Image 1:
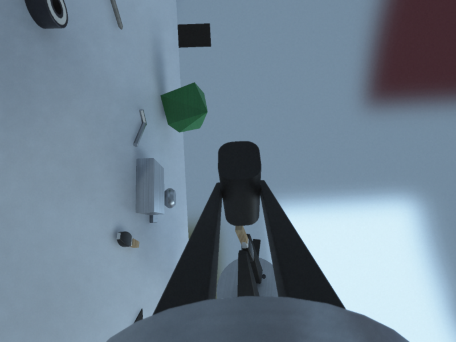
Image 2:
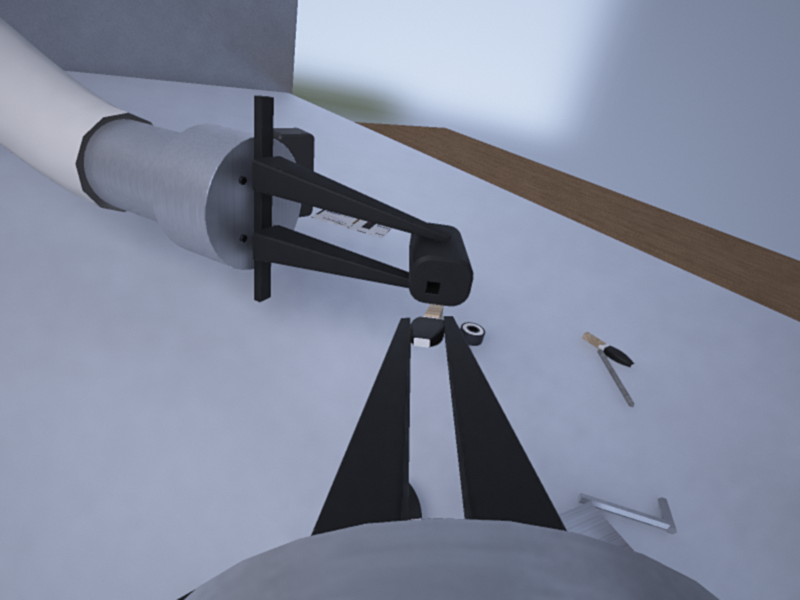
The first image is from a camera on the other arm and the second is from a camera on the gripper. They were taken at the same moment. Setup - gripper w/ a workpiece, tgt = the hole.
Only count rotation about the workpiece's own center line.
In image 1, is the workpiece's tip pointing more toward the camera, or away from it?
toward

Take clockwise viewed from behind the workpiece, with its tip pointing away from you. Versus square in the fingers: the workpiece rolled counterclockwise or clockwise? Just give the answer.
clockwise
